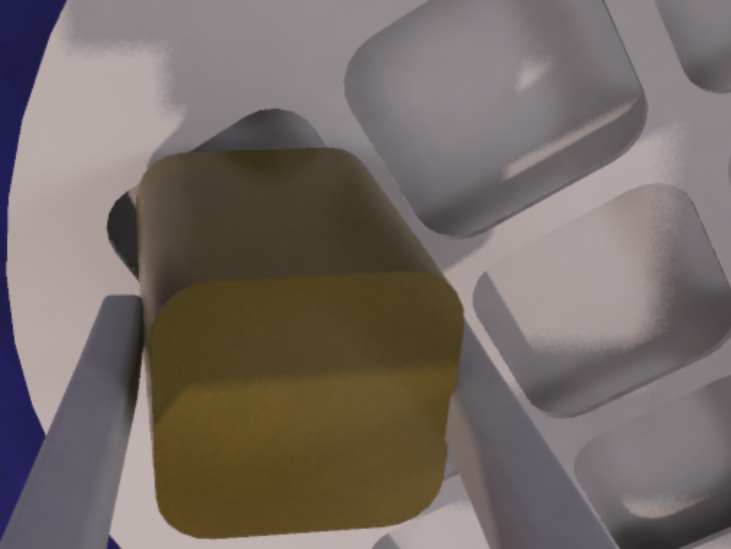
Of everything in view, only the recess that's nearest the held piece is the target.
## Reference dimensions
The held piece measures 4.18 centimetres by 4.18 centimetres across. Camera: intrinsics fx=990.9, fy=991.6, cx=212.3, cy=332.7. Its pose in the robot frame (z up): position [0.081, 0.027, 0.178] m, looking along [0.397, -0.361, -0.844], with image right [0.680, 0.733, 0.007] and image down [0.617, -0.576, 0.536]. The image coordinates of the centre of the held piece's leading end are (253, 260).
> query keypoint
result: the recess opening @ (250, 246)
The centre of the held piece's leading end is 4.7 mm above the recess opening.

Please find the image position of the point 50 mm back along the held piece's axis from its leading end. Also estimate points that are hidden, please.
(303, 409)
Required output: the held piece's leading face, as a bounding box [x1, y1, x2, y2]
[133, 145, 374, 366]
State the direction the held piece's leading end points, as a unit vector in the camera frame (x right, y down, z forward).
[-0.10, -0.48, 0.87]
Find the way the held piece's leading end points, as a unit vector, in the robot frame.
[-0.02, -0.12, -0.99]
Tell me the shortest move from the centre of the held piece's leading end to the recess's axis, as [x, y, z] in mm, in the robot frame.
[-0.7, 0.0, 0.0]
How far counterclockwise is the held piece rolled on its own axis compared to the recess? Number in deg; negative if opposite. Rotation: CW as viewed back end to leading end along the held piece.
-34
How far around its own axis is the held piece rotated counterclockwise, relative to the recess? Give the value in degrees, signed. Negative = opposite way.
-34
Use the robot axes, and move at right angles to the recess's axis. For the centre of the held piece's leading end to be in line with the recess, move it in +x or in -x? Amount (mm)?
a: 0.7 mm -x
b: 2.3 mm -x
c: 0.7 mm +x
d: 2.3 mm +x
a
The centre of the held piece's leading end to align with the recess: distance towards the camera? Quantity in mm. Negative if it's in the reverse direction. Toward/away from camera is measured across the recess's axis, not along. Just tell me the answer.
+0.6
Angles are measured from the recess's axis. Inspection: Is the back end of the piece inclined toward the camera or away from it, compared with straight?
The back end is inclined 3° toward the camera.
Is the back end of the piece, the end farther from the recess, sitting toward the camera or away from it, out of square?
Toward the camera
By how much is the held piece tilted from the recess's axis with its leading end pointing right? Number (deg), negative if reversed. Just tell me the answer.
-6
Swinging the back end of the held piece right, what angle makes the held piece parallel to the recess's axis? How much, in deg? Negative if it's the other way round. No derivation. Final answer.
-6
